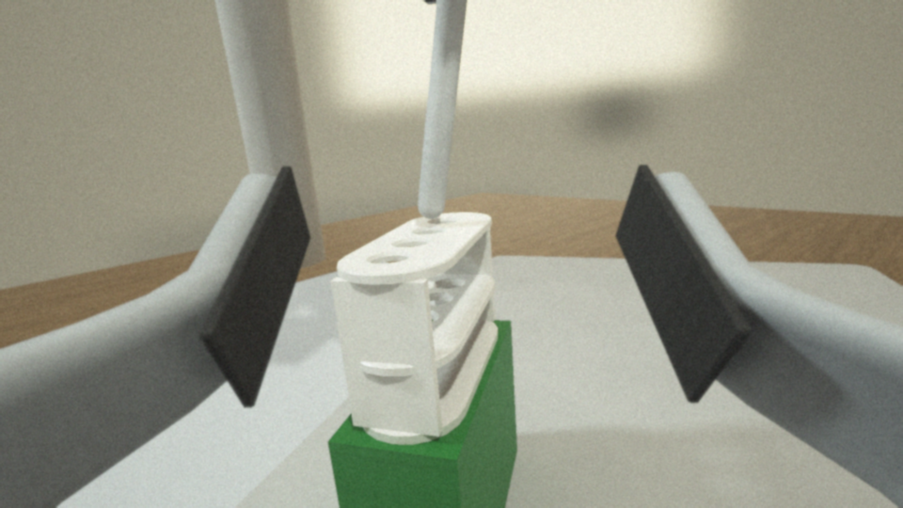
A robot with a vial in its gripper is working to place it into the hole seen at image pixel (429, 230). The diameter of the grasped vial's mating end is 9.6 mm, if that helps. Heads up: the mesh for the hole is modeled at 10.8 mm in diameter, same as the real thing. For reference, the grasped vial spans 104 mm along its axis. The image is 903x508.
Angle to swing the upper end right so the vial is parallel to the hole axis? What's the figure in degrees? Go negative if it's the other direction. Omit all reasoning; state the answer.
-10.8
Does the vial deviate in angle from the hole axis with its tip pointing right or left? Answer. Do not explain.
Left
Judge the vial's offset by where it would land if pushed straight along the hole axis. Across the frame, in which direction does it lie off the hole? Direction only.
right
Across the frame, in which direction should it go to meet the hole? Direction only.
left
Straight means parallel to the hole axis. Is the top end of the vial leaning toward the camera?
Yes
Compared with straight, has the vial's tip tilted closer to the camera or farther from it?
Farther from the camera.
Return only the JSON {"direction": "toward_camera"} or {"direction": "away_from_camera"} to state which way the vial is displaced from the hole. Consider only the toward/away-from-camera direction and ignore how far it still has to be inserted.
{"direction": "away_from_camera"}
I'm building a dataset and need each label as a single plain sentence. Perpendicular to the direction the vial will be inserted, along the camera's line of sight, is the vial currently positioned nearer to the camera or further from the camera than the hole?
It is positioned further from the camera.
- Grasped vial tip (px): [430, 218]
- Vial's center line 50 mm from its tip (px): [445, 69]
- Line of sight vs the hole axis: 78.4 deg
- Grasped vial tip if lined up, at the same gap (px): [428, 222]
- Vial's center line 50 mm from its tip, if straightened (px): [416, 70]
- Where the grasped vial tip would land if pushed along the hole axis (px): [430, 226]
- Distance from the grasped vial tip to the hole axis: 6.8 mm
